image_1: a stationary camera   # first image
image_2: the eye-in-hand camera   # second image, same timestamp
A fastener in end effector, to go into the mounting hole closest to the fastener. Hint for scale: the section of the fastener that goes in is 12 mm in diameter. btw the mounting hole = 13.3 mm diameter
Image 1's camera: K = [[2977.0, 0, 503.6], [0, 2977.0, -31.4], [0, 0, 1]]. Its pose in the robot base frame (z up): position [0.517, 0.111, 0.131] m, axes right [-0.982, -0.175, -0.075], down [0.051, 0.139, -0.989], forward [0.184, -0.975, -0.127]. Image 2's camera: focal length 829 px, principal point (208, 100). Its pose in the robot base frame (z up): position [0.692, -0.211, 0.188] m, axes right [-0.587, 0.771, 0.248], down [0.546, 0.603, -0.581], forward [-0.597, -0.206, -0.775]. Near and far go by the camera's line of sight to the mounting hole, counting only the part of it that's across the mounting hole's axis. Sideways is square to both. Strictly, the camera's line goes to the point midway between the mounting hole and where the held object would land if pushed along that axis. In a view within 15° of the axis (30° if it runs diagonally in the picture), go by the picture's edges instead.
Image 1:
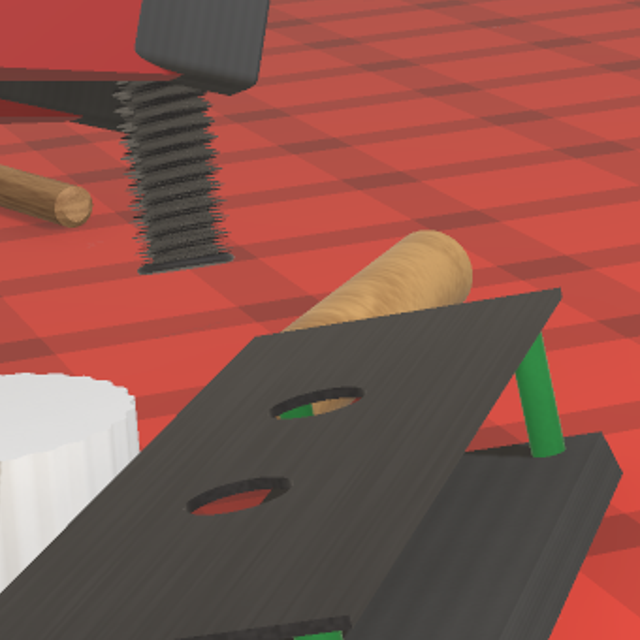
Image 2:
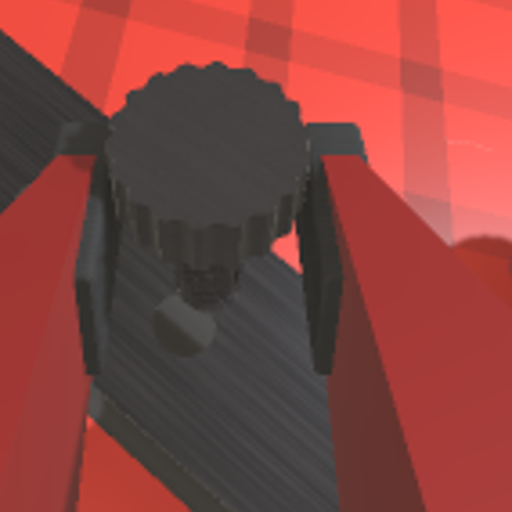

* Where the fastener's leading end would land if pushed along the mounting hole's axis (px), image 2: (185, 326)

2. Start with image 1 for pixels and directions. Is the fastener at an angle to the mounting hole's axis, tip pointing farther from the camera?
No
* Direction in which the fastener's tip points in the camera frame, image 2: [0.00, 0.63, 0.78]
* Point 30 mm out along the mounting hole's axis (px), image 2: (208, 277)
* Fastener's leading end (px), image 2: (208, 282)
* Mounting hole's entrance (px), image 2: (184, 324)
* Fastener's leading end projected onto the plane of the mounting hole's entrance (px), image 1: (236, 496)
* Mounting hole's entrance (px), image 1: (238, 495)
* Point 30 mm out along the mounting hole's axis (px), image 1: (185, 253)
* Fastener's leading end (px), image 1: (186, 268)
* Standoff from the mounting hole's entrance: 28.3 mm
